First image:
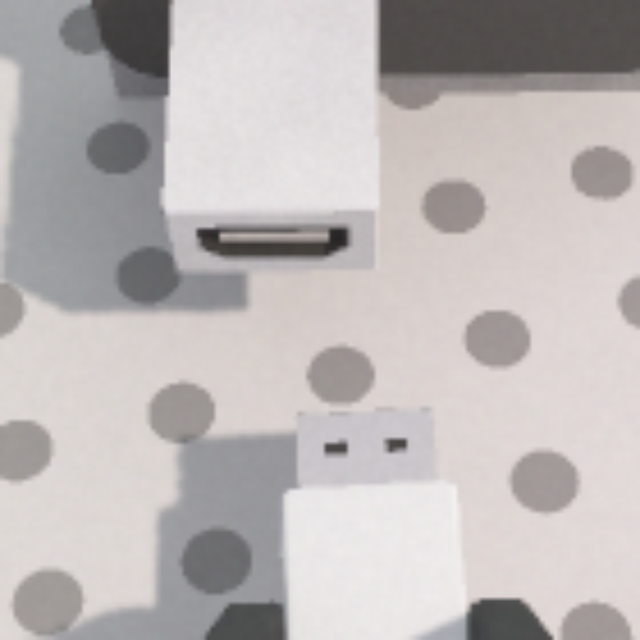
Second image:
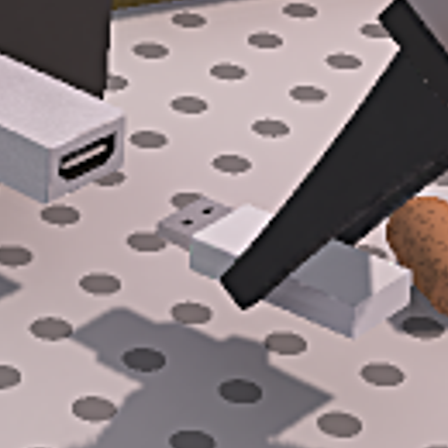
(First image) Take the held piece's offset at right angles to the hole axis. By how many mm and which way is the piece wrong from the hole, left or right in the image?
9.3 mm right

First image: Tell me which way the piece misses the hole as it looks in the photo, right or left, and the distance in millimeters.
Right, 9.3 millimeters

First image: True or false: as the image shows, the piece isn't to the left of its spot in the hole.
True

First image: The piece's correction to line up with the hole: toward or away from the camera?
Toward

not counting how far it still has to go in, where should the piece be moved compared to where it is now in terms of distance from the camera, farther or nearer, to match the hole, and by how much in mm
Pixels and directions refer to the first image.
nearer, 9.6 mm

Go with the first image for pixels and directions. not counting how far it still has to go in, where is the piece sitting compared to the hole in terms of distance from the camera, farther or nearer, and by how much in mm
farther, 9.6 mm

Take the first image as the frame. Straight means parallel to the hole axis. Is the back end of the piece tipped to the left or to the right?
right
